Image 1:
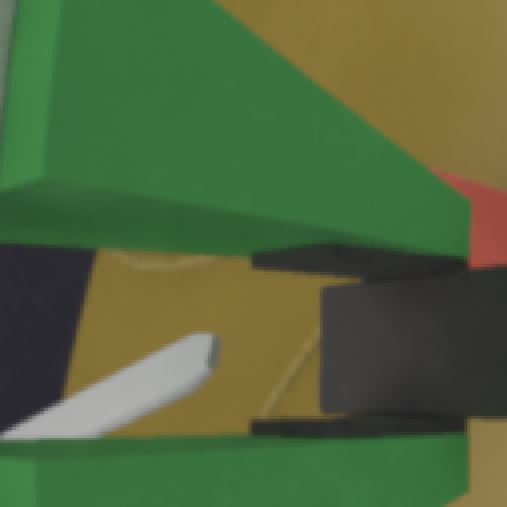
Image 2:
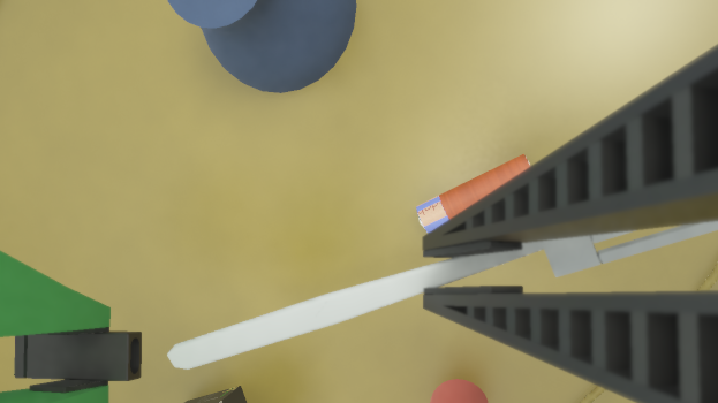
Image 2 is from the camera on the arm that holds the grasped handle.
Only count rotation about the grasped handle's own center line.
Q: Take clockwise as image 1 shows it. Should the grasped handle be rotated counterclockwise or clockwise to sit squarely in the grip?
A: Counterclockwise
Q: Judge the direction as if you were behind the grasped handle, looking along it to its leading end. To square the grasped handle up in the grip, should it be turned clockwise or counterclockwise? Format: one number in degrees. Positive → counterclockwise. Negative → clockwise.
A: -29
